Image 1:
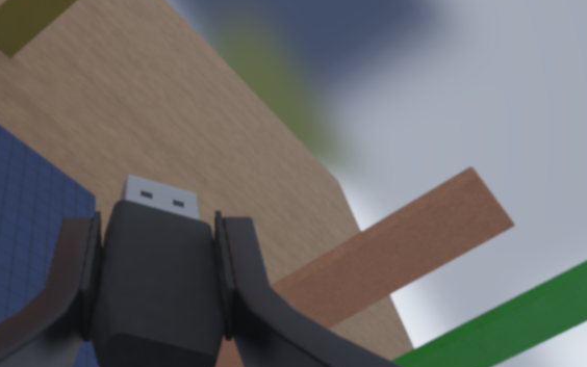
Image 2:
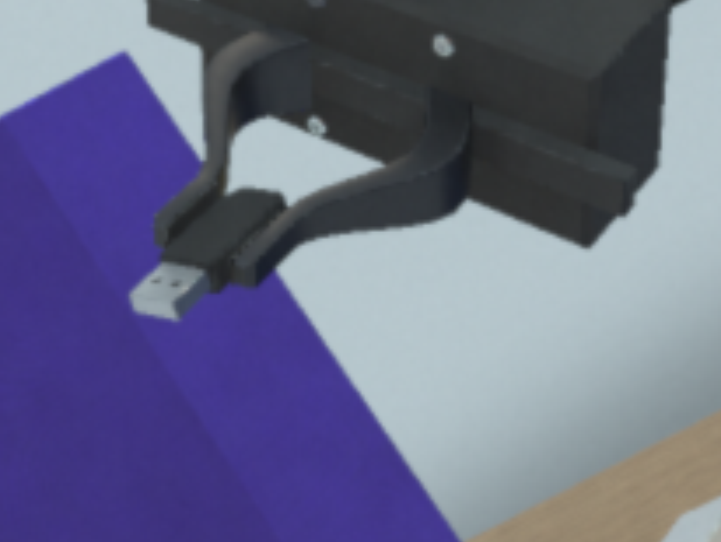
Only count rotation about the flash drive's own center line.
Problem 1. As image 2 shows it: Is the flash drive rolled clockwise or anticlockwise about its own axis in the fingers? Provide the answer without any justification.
Anticlockwise
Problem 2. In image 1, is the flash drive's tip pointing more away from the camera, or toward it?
Away
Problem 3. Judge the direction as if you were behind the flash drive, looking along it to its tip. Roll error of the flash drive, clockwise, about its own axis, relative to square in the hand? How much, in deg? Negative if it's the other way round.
18
